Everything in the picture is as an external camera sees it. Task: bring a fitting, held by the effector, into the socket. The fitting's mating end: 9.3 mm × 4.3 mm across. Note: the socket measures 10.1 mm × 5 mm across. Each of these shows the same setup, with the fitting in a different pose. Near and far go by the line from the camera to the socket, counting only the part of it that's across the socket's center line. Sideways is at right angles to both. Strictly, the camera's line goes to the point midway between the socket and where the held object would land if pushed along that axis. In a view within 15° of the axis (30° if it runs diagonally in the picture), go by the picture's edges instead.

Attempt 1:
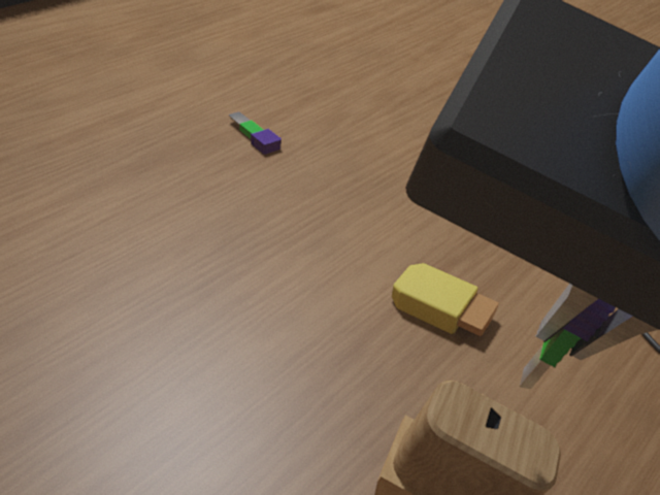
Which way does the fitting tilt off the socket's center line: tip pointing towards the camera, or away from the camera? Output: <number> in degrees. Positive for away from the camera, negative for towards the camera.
0
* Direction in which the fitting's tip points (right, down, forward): [-0.29, 0.69, 0.66]

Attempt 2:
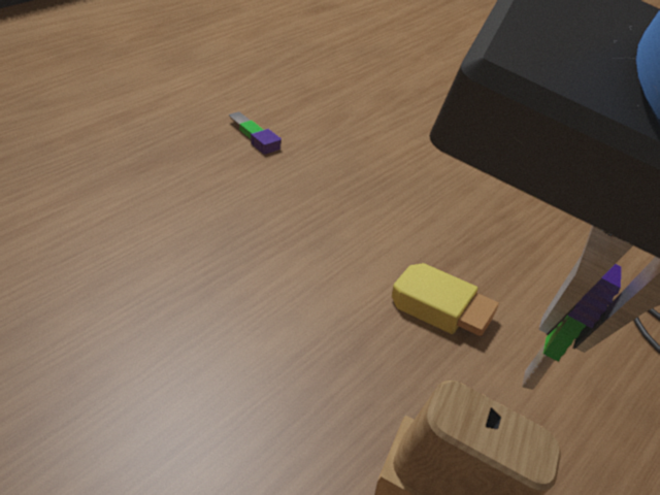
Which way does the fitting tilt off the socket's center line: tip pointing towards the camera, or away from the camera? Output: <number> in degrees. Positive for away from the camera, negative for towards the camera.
-9
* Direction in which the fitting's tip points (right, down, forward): [-0.34, 0.77, 0.54]

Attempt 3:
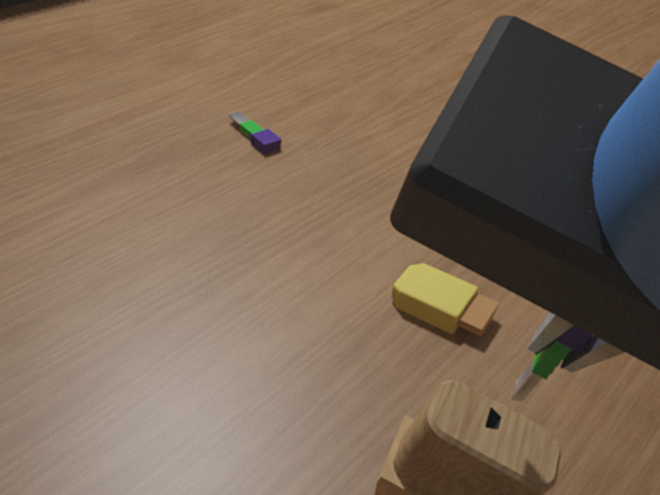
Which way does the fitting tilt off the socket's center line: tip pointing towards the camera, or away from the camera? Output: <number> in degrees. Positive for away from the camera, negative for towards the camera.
-2
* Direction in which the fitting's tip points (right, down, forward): [-0.31, 0.71, 0.63]

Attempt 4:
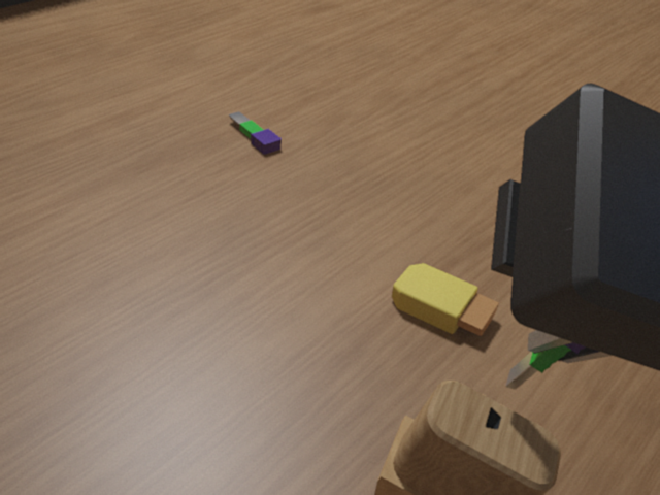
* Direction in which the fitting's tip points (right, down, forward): [-0.41, 0.62, 0.67]

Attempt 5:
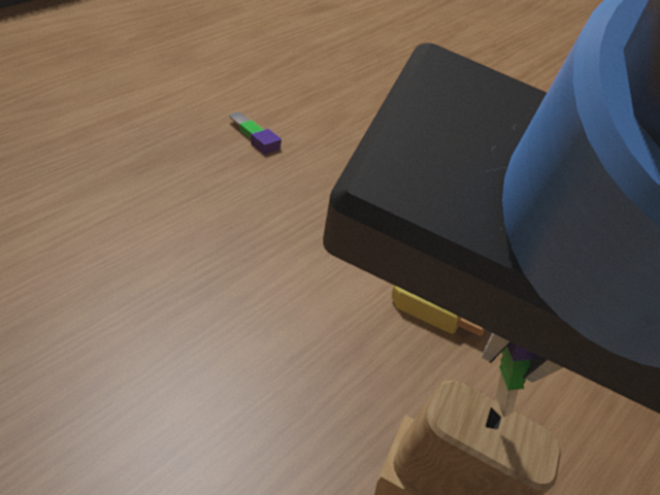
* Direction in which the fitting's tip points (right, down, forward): [0.03, 0.76, 0.65]

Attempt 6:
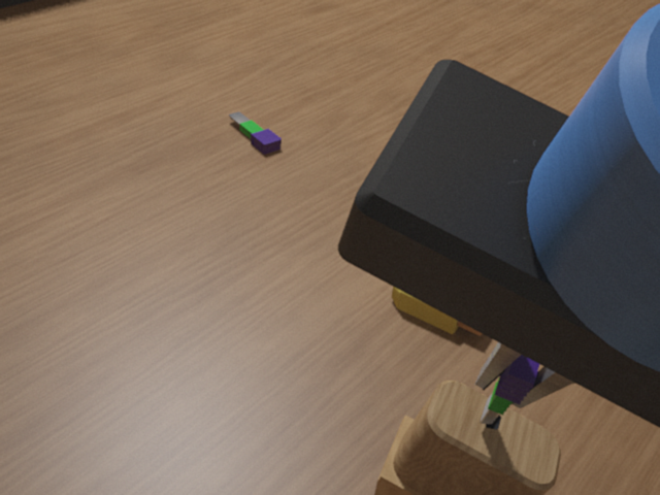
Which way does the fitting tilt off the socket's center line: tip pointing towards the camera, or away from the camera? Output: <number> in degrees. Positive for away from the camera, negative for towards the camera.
20
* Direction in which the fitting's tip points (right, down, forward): [-0.05, 0.53, 0.85]

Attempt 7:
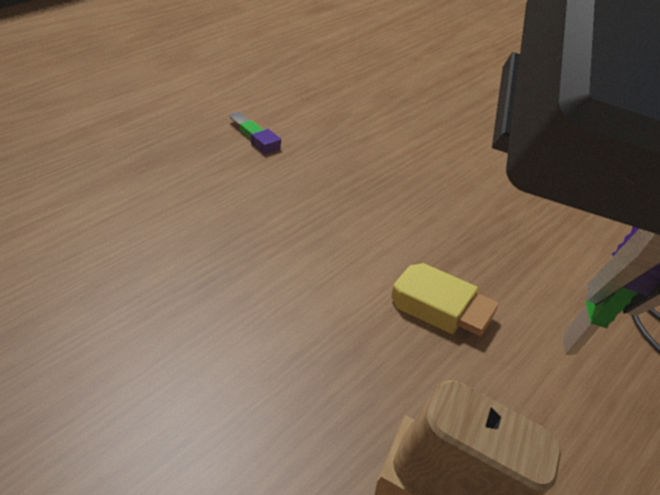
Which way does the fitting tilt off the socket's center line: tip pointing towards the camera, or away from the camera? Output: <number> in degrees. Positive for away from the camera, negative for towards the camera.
-2
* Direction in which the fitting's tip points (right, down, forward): [-0.31, 0.71, 0.63]

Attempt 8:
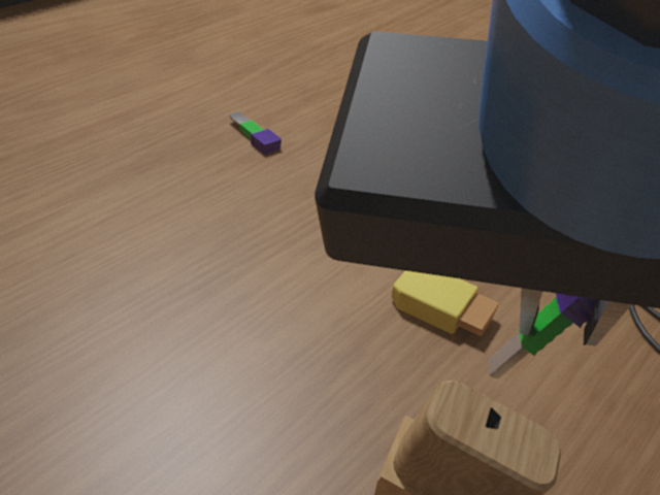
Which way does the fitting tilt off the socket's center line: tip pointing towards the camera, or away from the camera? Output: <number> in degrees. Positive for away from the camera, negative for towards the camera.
-19
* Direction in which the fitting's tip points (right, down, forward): [-0.59, 0.67, 0.45]
